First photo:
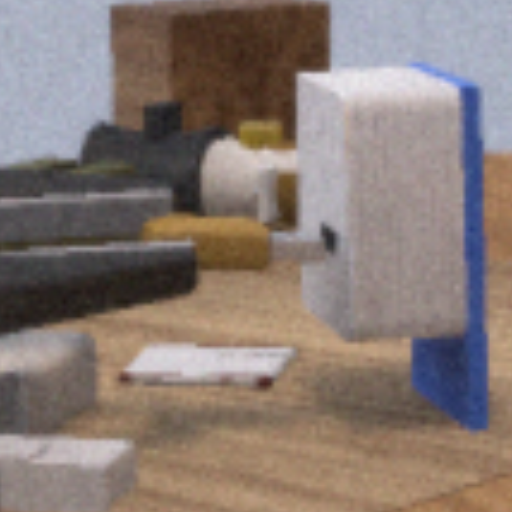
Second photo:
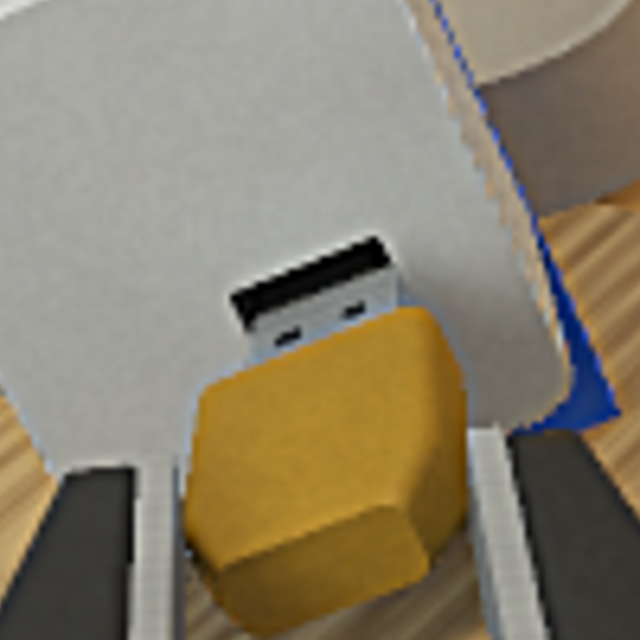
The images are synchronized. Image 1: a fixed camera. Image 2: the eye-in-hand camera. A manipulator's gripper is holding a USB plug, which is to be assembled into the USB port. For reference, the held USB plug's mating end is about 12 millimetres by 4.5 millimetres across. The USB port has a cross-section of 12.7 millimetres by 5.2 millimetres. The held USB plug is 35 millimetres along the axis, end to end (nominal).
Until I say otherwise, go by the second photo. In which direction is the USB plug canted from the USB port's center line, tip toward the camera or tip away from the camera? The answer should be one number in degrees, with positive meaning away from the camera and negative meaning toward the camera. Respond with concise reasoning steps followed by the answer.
If it were straight, the USB plug would be seen about 31° from end-on
It's seen about 26° from end-on
Its rear end leans 31 - 26 = 5° toward the camera, so its tip points away from the camera
Final answer: 5
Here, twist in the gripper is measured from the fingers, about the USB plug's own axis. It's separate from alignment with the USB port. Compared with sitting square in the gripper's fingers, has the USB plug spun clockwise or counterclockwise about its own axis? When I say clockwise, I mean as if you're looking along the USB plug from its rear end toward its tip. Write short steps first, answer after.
Across its tip, its midline runs from (263, 343) to (406, 286)
Square in the fingers, that would run from (256, 319) to (413, 311)
So it's rolled about 20° counterclockwise
Final answer: counterclockwise
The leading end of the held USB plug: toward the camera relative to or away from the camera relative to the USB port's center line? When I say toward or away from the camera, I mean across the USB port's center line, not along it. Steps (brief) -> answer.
The second photo: tip at (334, 315), USB port at (315, 291)
The first photo: tip at (320, 247), USB port at (329, 239)
Let g be the gap along the axis, d the offset away from the second photo's camera, and s the offset to the right in the second photo
s ≈ 1.3 mm
In the second photo it looks 1.9 mm out along the axis: 0.5 g + 0.86 d - 0.01 s = 1.9
In the first photo it looks 1.9 mm out along the axis: 0.97 g + 0.11 d - 0.21 s = 1.9
Solving: g = 2.1 mm, d = 1.0 mm
Final answer: away
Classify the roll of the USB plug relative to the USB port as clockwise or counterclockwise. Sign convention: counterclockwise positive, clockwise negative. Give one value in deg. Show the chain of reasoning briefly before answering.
Across its tip, its midline runs from (263, 343) to (406, 286)
Matched to the USB port, that would run from (263, 342) to (407, 287)
So it's rolled about 1° counterclockwise
Final answer: 1
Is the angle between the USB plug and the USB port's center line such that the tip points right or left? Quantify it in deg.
right, 4 degrees
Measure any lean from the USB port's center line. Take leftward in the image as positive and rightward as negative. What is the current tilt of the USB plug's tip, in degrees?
-4°
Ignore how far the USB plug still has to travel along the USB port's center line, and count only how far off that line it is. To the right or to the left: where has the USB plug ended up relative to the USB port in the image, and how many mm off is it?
To the right, 1.3 mm
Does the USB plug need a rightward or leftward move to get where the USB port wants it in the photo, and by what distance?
Leftward, 1.3 mm
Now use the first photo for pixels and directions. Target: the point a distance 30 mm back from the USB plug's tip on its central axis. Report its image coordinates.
(173, 241)
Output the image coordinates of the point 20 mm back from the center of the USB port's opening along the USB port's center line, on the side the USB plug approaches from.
(232, 245)
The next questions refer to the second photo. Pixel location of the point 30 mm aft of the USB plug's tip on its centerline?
(325, 525)
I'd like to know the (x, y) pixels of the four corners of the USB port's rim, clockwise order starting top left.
(226, 295), (378, 234), (404, 288), (254, 348)
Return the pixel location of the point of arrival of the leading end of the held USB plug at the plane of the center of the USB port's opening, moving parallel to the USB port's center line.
(333, 301)
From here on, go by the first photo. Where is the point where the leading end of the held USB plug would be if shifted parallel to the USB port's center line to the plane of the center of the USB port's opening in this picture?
(330, 247)
